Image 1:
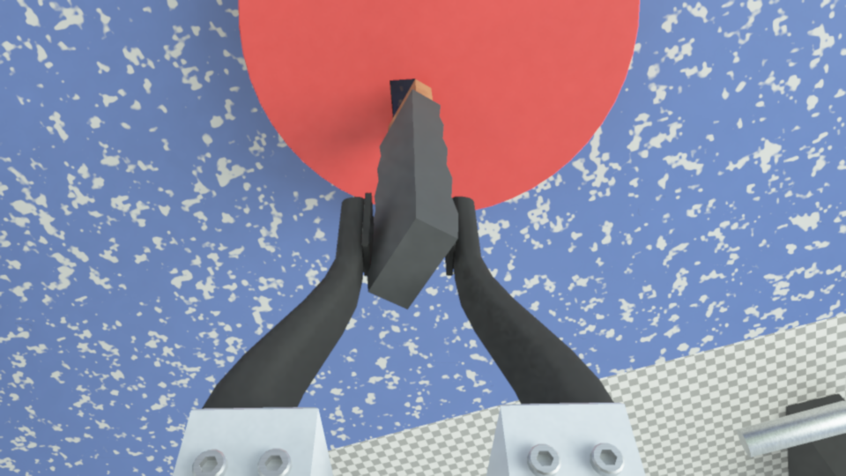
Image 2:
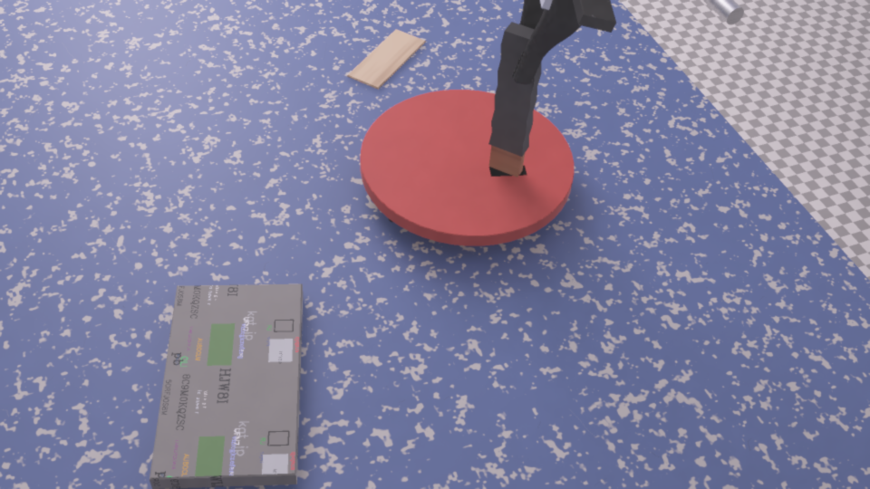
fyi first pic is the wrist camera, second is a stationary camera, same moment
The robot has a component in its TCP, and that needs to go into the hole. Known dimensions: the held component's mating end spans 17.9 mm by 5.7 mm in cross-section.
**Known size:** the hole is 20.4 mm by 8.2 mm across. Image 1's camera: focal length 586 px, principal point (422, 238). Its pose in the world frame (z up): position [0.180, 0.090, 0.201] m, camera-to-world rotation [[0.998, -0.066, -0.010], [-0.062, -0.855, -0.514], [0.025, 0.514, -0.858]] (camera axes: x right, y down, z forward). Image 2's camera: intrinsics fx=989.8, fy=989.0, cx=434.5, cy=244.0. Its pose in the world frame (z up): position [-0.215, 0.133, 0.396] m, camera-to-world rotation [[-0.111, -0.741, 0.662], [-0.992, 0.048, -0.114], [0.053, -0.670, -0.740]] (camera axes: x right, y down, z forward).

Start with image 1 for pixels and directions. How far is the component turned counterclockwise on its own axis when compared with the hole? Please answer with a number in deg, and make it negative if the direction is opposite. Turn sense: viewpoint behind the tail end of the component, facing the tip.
-34
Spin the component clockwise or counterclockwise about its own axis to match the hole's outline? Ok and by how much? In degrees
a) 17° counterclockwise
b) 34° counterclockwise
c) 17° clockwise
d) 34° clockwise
b
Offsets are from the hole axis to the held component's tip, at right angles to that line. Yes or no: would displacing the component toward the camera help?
No
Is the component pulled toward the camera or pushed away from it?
pulled
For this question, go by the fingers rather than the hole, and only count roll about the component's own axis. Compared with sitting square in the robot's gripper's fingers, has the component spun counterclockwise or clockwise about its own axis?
Clockwise
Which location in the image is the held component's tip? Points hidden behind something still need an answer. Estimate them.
(409, 106)
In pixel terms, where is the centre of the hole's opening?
(404, 110)
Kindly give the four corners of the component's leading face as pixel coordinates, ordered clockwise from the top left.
(415, 79), (429, 88), (403, 132), (389, 125)
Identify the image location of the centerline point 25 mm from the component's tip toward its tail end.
(409, 135)
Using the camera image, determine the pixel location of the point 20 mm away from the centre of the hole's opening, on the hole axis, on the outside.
(404, 133)
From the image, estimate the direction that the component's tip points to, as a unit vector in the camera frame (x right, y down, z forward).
[-0.03, -0.51, 0.86]
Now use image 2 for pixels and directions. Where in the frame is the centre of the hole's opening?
(508, 170)
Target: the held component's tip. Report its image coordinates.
(505, 168)
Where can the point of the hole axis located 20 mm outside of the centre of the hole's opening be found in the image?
(511, 144)
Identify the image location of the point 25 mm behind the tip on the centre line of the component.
(510, 135)
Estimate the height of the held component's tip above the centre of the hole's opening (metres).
0.0002
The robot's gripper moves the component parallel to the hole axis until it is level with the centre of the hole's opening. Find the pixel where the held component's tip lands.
(505, 169)
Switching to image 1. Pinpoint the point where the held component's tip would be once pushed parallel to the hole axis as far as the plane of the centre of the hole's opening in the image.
(409, 106)
